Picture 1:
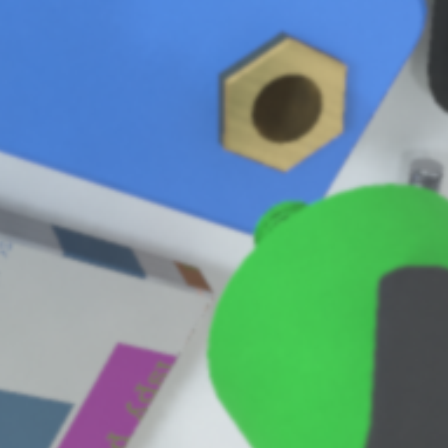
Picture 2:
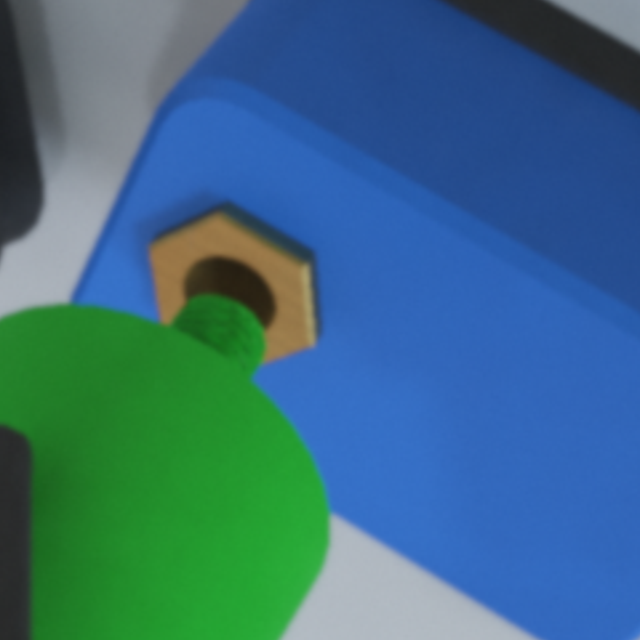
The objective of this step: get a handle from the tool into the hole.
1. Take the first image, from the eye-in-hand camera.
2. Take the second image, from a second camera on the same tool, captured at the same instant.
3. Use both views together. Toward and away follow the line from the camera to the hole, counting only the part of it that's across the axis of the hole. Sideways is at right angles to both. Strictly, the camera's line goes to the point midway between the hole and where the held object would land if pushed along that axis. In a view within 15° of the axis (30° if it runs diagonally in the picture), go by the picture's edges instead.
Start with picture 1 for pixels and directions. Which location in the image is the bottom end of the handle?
(285, 230)
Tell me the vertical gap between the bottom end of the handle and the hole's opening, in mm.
14.7
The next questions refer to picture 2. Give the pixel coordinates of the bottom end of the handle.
(221, 334)
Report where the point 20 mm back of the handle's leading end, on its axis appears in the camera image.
(117, 494)
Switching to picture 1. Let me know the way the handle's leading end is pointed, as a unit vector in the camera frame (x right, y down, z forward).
[-0.46, -0.46, 0.76]
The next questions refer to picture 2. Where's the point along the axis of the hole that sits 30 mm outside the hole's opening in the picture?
(84, 509)
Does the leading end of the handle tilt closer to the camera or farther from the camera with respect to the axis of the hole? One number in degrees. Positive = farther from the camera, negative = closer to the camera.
0
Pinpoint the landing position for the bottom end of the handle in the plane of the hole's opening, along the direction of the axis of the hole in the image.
(285, 238)
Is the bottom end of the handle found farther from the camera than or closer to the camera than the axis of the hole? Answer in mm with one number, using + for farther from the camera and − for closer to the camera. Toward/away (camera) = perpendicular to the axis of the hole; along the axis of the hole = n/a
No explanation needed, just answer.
-9.1
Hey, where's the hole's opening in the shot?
(228, 298)
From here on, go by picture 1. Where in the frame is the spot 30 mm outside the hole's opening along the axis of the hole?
(403, 235)
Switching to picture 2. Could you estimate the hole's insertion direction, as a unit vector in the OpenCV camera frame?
[0.45, -0.56, 0.70]
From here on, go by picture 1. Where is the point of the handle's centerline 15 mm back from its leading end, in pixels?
(342, 303)
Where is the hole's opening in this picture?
(287, 109)
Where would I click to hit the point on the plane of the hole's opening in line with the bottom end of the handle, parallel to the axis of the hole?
(238, 169)
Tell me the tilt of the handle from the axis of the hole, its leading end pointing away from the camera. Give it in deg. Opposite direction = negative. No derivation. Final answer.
1
